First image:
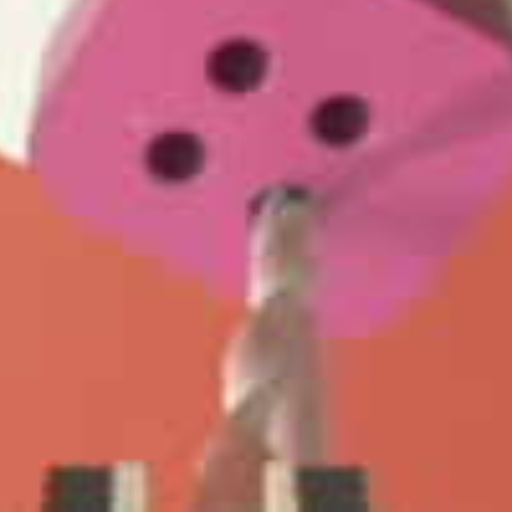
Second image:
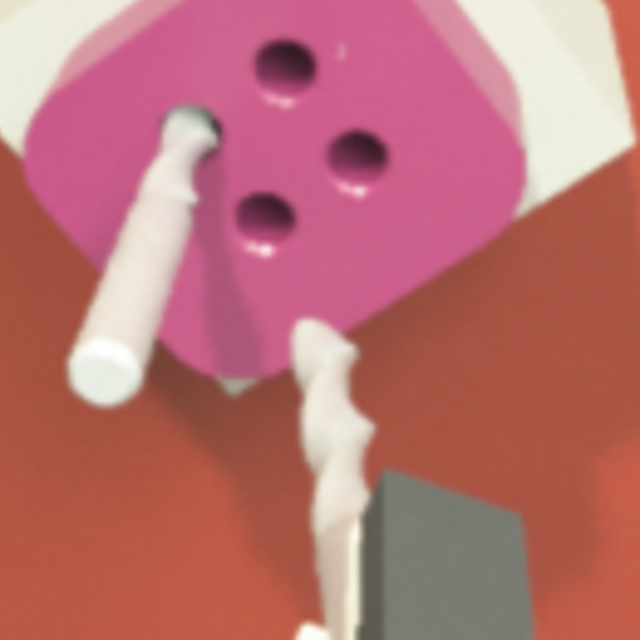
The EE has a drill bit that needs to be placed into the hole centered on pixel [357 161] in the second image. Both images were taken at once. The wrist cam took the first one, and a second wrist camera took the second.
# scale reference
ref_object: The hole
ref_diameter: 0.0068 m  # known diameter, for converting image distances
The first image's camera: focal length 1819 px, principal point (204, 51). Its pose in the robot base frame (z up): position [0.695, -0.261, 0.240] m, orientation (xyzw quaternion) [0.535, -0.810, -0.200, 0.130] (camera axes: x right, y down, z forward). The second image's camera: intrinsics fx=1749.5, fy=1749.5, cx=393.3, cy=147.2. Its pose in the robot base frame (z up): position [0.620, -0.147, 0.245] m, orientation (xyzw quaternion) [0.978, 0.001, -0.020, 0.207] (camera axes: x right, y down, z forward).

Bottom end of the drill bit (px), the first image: (297, 227)
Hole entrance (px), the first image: (240, 68)
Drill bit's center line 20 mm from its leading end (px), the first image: (271, 340)
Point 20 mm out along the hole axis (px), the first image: (243, 165)
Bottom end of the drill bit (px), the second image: (322, 339)
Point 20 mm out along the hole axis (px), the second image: (345, 243)
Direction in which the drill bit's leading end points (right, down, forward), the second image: [-0.11, -0.31, 0.94]
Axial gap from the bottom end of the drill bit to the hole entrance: 0.0317 m
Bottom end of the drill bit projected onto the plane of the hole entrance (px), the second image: (344, 197)
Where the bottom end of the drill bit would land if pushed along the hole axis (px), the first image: (284, 65)

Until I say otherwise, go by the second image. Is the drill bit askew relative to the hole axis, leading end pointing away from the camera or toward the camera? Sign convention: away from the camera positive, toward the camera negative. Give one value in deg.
7

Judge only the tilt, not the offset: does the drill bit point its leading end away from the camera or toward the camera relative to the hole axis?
Away

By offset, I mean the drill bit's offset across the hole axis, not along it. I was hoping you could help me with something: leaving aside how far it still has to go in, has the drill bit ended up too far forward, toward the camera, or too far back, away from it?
back

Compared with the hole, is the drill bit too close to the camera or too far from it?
Too far

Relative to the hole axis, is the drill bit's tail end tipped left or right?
Right

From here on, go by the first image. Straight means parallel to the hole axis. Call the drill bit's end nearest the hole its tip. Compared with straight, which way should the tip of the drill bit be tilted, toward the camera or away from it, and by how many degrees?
Toward the camera, 6°
